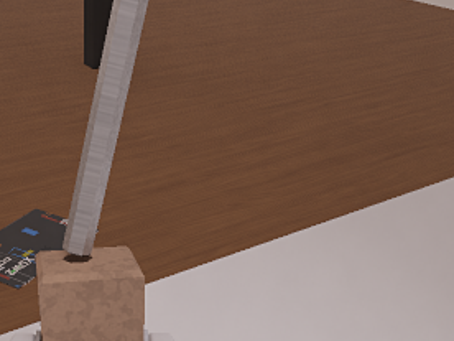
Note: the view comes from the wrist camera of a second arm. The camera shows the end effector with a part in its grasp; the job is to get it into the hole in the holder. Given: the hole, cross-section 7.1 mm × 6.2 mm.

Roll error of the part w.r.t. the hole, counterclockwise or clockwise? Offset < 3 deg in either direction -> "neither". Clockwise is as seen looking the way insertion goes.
clockwise
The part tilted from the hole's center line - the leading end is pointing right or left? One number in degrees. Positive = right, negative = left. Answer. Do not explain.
-15
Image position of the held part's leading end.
[76, 252]
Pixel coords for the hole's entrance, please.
[77, 258]
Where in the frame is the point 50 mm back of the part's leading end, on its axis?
[129, 7]
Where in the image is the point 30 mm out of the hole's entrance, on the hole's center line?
[70, 115]
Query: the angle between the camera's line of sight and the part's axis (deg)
76 deg
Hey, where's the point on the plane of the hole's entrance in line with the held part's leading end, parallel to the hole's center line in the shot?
[76, 256]
